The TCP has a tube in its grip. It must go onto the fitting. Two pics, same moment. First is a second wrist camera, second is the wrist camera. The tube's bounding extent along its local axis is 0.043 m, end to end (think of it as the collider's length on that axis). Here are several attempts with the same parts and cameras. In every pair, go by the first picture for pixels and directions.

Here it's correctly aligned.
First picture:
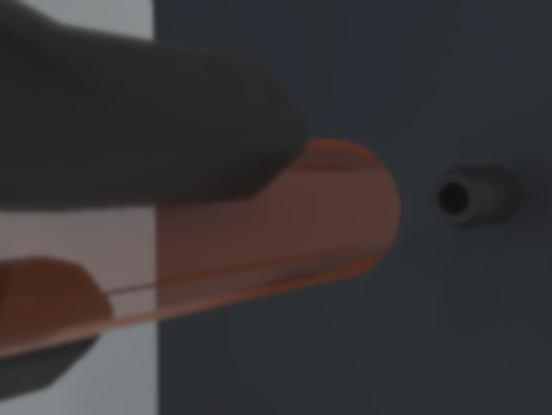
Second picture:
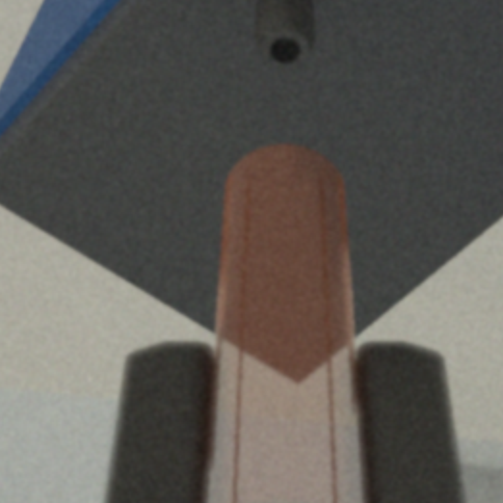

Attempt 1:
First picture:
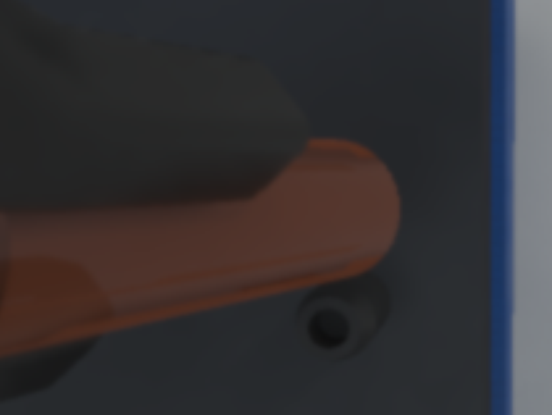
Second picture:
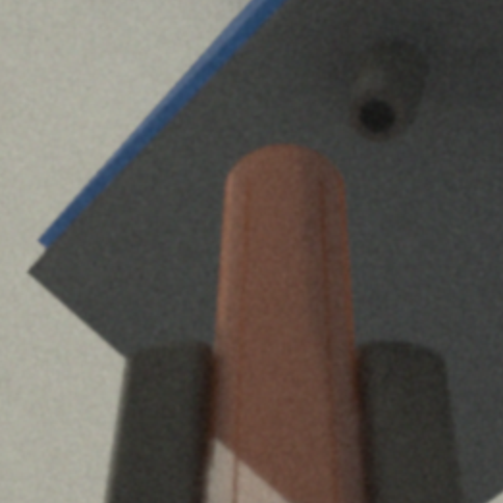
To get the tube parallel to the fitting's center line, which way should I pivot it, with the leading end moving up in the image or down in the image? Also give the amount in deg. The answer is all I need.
2 degrees up
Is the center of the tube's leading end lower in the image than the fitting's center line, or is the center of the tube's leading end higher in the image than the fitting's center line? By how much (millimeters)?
11.4 mm higher
